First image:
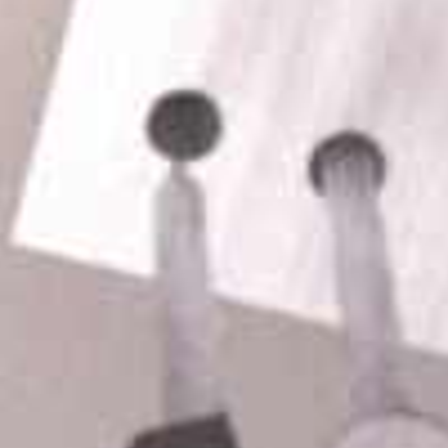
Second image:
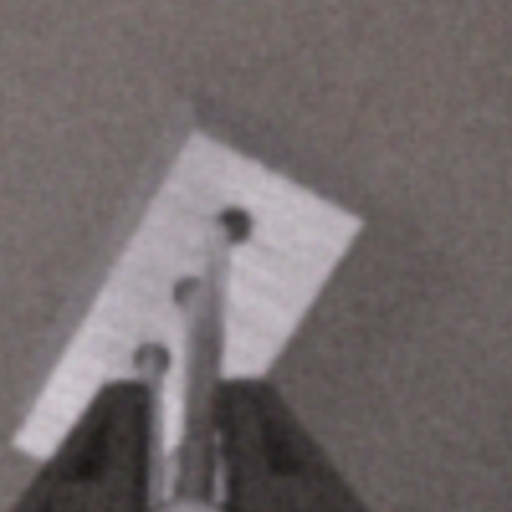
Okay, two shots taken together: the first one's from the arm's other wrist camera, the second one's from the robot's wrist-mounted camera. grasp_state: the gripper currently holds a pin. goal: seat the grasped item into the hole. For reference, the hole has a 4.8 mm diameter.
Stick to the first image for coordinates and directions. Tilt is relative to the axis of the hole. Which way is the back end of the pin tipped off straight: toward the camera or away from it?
The back end is tipped away from the camera.
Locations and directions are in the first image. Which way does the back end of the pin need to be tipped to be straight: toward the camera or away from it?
The back end needs to be tipped toward the camera.
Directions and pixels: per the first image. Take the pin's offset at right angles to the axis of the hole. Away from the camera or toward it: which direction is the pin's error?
Away from the camera.
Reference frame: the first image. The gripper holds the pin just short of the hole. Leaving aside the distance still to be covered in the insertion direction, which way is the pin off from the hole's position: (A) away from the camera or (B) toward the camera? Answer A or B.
A
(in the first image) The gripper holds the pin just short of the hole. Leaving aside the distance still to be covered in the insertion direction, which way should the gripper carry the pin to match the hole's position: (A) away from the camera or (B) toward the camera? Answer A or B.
B
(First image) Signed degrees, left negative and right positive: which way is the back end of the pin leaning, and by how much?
+2°
